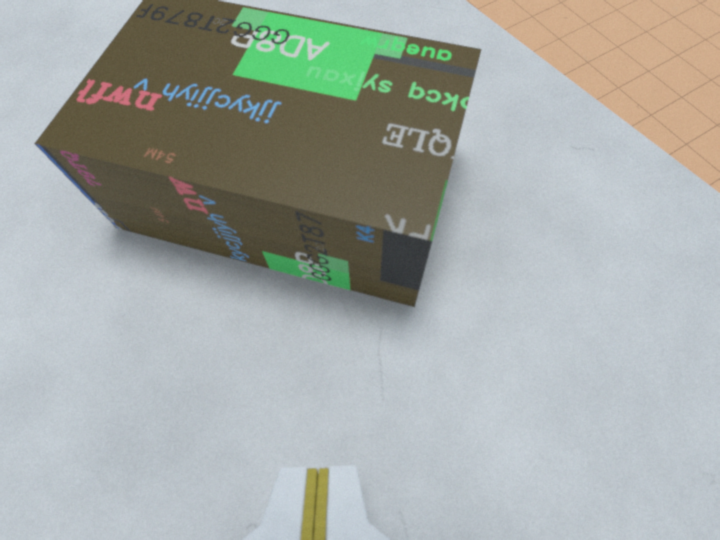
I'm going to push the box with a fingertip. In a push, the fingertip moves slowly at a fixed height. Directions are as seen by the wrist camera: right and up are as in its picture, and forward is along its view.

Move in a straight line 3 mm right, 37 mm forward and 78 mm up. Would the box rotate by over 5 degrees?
Yes.
